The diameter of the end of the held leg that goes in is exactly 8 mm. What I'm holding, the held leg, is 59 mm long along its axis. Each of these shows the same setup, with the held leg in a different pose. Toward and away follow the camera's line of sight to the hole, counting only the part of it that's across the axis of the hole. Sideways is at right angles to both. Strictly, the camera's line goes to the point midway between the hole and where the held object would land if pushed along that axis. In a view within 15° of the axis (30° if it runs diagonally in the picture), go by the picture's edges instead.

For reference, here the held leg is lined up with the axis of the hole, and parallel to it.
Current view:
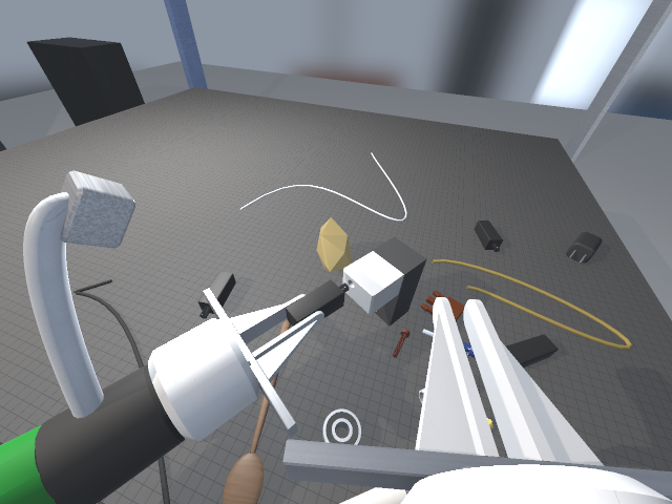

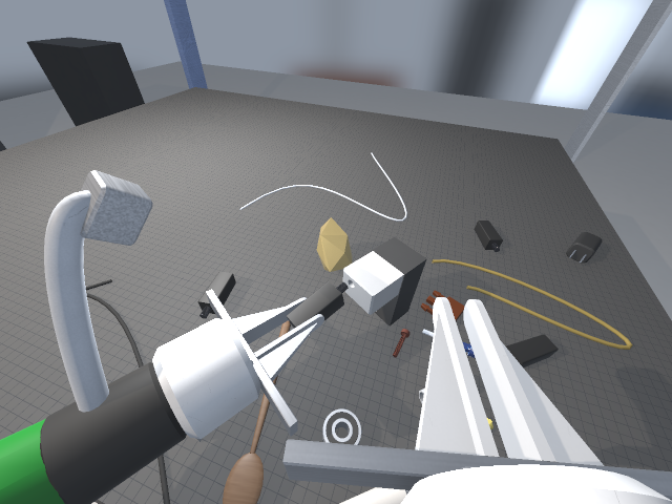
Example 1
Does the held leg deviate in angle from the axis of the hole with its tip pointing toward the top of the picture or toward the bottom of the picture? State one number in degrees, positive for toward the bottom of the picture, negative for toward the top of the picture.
-7

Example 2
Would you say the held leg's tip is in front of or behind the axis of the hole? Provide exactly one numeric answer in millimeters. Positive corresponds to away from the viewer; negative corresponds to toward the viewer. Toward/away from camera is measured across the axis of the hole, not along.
2

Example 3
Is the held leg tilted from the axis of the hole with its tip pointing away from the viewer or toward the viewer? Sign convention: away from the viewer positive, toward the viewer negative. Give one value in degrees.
-9

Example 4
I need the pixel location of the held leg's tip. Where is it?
(345, 285)

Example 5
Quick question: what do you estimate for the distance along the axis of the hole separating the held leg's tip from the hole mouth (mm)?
5 mm

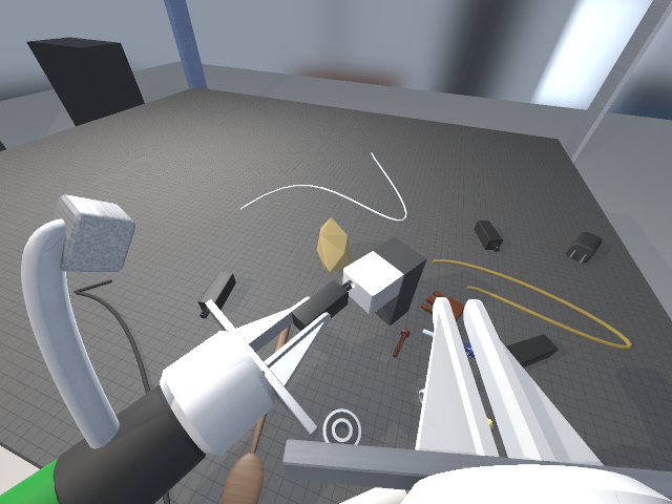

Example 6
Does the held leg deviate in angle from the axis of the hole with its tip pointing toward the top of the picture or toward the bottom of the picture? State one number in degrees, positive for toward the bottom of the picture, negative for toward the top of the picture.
-6

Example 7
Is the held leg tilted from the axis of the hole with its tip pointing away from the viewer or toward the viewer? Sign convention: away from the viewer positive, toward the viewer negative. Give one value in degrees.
1

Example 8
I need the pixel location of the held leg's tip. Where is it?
(348, 285)

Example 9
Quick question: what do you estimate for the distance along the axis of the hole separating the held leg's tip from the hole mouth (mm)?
3 mm

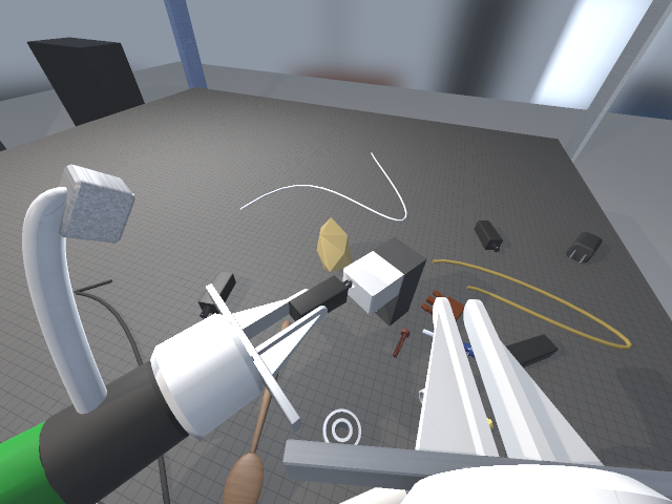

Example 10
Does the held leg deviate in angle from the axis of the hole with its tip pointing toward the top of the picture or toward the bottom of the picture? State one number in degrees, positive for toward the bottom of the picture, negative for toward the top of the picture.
2

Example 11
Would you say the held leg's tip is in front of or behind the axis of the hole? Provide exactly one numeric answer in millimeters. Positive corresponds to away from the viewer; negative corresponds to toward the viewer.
-3

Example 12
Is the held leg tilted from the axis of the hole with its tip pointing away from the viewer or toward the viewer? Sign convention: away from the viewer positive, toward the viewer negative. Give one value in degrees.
3

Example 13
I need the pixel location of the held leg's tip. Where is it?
(349, 283)

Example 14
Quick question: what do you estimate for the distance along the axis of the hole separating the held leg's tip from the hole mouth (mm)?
3 mm

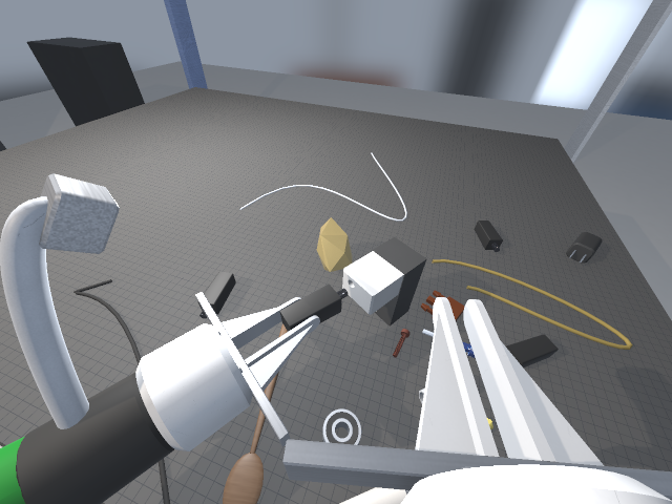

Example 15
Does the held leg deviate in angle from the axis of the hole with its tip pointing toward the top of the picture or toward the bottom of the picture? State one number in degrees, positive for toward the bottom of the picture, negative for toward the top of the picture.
4

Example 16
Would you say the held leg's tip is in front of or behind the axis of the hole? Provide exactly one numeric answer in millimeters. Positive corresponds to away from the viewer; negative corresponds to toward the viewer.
-6

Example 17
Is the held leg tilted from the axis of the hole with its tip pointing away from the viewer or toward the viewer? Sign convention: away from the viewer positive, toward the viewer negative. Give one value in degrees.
-4

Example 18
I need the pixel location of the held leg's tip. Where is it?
(345, 292)

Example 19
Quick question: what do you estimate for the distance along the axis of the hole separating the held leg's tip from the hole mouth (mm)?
12 mm

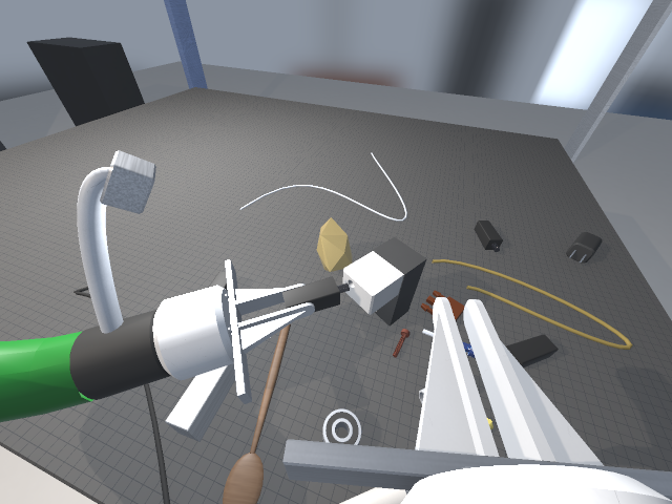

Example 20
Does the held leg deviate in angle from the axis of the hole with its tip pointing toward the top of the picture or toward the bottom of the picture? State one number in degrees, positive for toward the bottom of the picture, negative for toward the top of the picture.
15

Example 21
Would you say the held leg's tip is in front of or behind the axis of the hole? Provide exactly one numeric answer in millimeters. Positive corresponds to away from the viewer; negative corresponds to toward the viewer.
1

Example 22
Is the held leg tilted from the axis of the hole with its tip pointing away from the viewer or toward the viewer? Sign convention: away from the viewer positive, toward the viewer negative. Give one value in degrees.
-15

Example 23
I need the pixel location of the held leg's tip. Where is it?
(348, 286)

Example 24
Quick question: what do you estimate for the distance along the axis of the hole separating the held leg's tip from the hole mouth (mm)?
4 mm

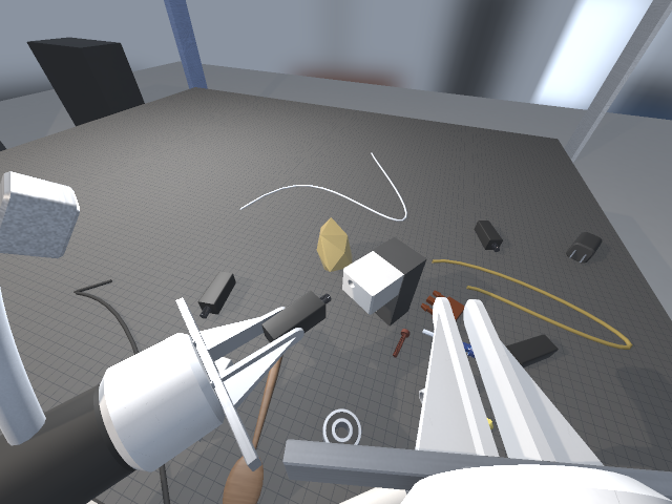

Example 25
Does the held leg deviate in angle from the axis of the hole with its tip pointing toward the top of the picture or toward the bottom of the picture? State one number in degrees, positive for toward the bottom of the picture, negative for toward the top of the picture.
-2

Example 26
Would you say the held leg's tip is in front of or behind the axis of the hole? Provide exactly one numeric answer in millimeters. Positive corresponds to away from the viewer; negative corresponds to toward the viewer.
-6

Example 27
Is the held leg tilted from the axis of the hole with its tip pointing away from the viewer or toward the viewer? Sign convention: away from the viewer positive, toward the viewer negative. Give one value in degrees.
1

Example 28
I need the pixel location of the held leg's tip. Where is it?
(328, 297)

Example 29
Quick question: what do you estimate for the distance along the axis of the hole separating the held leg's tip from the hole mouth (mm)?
29 mm

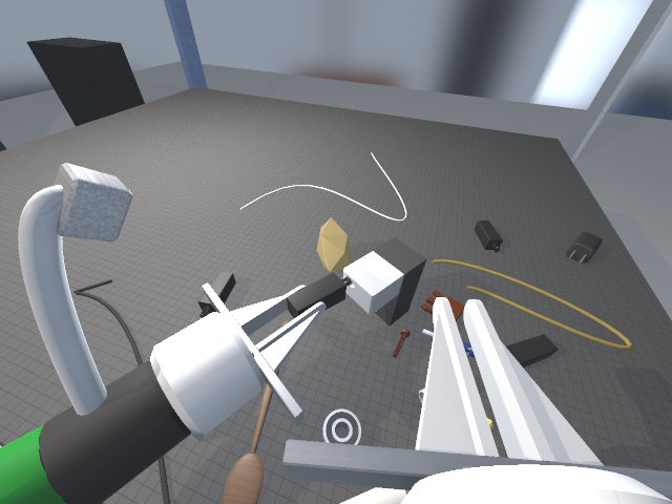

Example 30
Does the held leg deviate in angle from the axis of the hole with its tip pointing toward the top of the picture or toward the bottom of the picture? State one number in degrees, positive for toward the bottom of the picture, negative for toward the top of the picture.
3

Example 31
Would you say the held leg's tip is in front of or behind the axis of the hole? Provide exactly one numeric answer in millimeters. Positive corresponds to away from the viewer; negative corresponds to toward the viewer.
-4

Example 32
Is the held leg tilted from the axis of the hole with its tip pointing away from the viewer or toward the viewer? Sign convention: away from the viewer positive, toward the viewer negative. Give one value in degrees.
-1

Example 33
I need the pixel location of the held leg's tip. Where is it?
(349, 280)

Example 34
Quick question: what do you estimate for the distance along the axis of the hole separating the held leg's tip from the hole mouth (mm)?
2 mm
